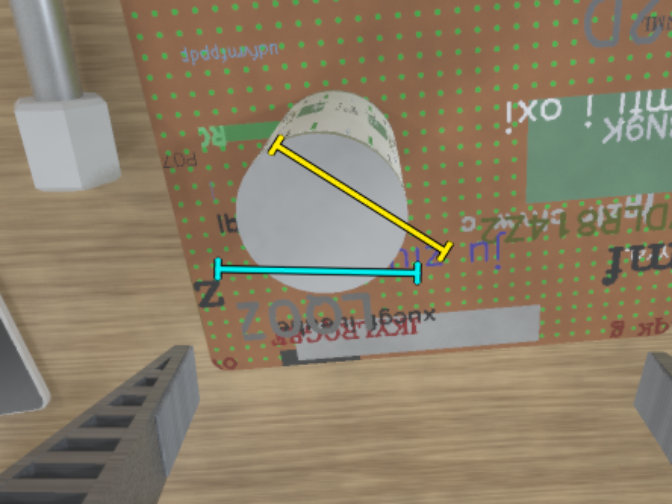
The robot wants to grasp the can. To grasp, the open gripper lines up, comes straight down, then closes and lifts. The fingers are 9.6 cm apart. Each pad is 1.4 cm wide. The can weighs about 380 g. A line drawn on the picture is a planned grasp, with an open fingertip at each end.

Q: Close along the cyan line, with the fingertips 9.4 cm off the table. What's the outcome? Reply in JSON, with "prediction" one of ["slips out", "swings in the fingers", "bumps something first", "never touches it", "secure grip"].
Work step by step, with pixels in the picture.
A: Open fingertips: (217, 269) and (417, 273)
Way in: clear.
The fingers overlap it by 1.6 cm from their tips.
They meet a corner or a slope.
That's too steep for friction to hold.
Answer: {"prediction": "slips out"}
